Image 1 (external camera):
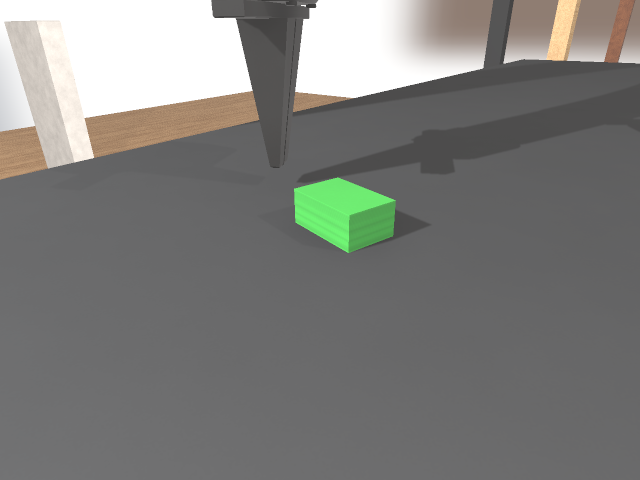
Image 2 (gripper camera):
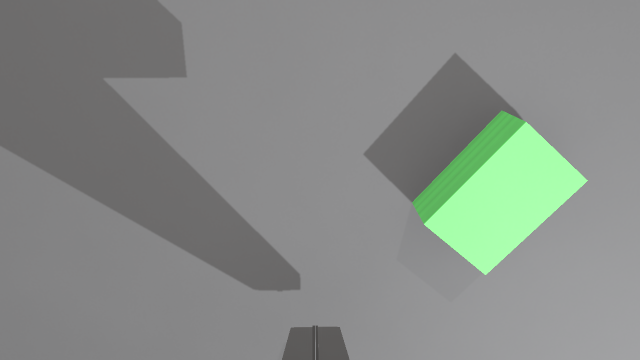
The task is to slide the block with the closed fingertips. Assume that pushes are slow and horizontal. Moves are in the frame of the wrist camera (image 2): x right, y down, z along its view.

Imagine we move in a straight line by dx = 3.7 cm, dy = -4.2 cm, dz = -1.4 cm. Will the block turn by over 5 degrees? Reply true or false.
true

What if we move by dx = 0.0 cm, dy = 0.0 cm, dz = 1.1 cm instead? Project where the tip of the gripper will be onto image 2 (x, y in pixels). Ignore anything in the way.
(315, 321)
